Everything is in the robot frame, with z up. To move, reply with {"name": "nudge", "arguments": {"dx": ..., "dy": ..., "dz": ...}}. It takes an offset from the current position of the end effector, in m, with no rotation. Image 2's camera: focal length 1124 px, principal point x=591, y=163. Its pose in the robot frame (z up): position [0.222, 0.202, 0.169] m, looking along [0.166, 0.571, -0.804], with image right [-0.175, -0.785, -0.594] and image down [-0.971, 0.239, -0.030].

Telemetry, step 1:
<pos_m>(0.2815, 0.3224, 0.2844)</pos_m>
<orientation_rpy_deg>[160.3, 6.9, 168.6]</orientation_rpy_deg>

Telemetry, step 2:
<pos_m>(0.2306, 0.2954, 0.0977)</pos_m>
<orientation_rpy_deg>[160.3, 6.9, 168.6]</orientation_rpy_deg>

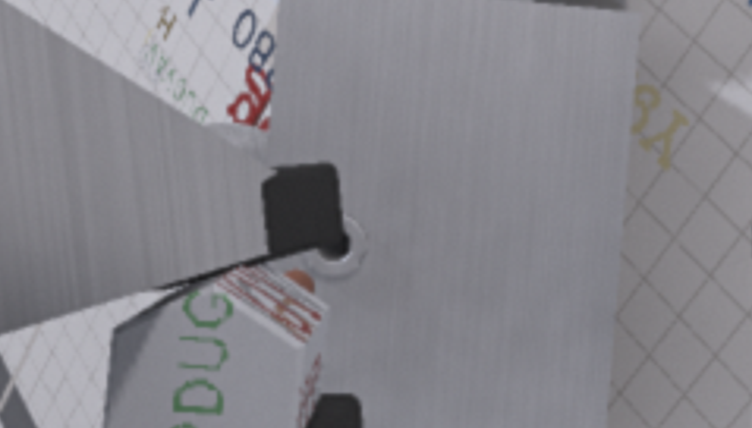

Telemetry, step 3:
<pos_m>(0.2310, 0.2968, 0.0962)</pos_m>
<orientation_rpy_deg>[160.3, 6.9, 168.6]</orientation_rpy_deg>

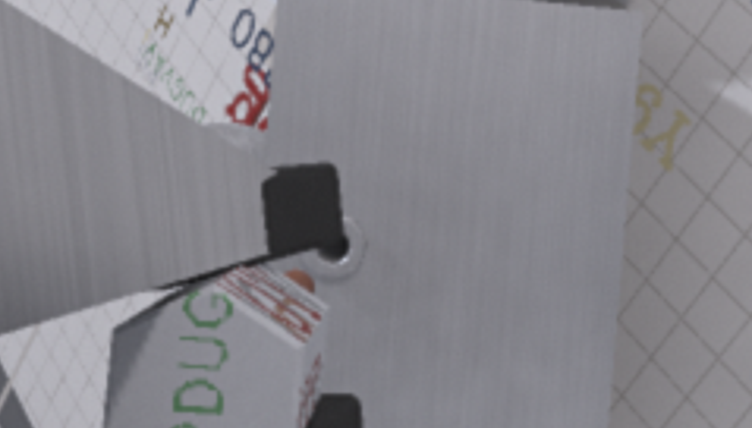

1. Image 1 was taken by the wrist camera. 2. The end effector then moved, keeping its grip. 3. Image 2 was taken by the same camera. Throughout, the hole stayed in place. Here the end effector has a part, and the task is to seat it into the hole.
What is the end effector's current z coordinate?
0.0962 m
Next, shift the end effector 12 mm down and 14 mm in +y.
{"name": "nudge", "arguments": {"dx": 0.0000, "dy": 0.0140, "dz": -0.0120}}
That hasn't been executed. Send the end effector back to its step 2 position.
{"name": "nudge", "arguments": {"dx": -0.0004, "dy": -0.0014, "dz": 0.0015}}
